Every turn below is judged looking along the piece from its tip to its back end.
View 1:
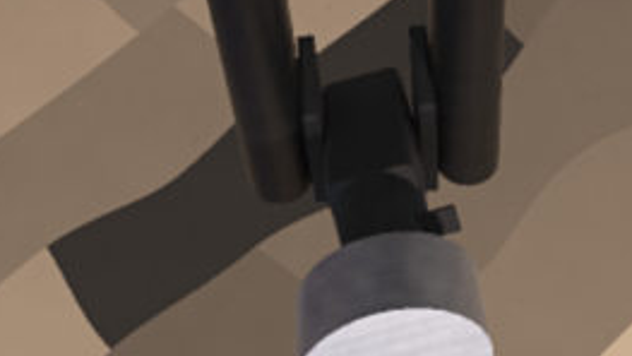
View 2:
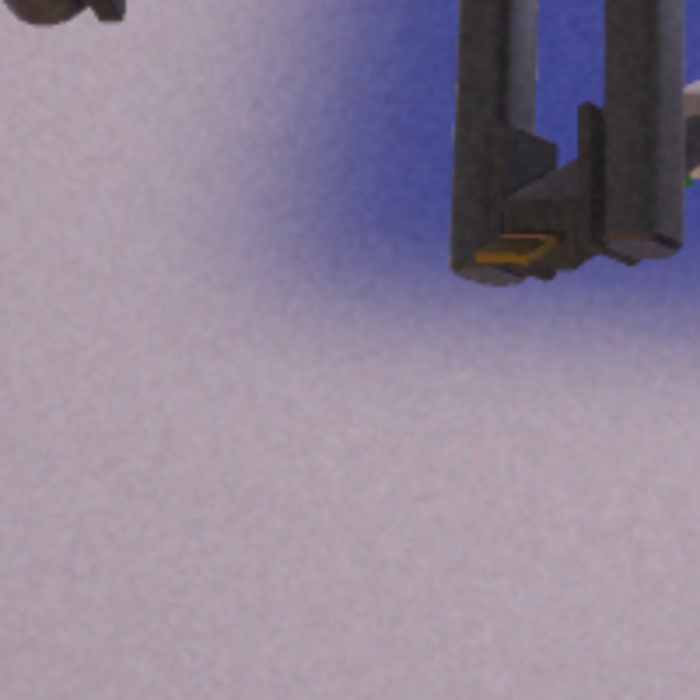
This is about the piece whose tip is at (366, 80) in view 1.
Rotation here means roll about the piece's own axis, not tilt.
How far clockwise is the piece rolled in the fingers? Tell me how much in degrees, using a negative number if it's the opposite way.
11.2
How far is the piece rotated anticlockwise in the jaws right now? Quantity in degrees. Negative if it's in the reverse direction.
-11.2
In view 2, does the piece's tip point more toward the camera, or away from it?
Toward
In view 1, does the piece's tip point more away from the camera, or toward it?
Away
